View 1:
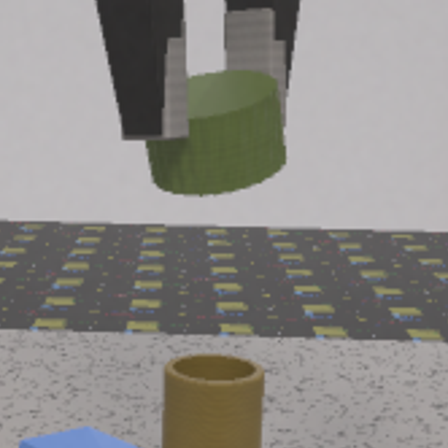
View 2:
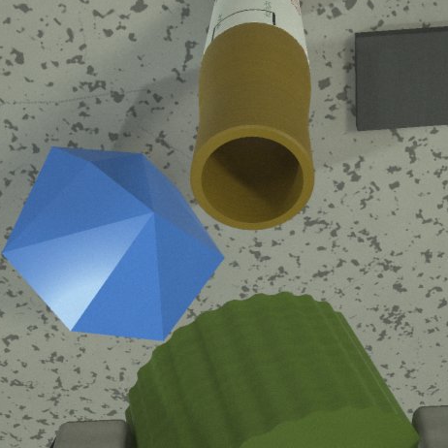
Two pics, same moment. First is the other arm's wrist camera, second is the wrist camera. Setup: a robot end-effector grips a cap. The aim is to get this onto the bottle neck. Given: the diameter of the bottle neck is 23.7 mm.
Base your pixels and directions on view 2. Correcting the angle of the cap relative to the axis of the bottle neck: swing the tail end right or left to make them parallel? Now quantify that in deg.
left, 19 degrees

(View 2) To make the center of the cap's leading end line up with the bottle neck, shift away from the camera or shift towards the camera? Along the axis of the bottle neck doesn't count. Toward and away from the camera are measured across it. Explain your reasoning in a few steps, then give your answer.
View 2: leading end at (247, 386), bottle neck at (252, 181)
View 1: leading end at (218, 167), bottle neck at (214, 367)
Let g be the gap along the axis, d the offset away from view 2's camera, and s the offset to the right in view 2
s ≈ 0.0 mm
In view 2 it looks 25.9 mm out along the axis: 0.54 g + 0.84 d = 25.9
In view 1 it looks 44.6 mm out along the axis: 0.95 g + 0.18 d - 0.24 s = 44.6
Solving: g = 46.8 mm, d = 0.7 mm
Answer: towards
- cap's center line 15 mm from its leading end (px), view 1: (208, 103)
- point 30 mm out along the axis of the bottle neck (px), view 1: (219, 241)
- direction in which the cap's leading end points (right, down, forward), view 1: [0.18, 0.85, 0.49]
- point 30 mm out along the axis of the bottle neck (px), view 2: (249, 290)
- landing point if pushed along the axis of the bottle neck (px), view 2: (252, 185)
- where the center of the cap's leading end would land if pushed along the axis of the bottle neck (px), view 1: (211, 366)
